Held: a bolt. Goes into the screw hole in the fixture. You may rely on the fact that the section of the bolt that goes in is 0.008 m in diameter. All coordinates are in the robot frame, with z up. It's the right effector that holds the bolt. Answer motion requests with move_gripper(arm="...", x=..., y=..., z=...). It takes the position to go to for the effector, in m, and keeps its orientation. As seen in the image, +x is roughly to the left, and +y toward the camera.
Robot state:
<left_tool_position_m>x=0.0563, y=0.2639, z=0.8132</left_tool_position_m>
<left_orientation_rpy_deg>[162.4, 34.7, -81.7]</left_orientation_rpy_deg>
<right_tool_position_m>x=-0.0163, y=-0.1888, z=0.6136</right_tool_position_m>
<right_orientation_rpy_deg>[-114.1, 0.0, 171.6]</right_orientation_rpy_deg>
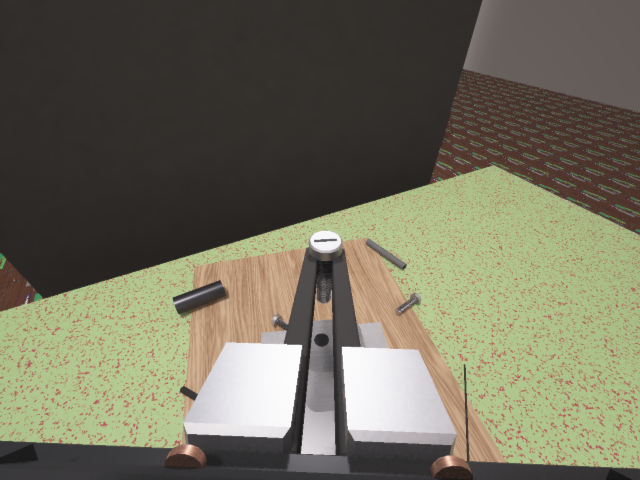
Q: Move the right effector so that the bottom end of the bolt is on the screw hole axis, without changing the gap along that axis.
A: move_gripper(arm="right", x=-0.0142, y=-0.1768, z=0.6136)

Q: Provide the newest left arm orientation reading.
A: [162.4, 34.7, -81.7]
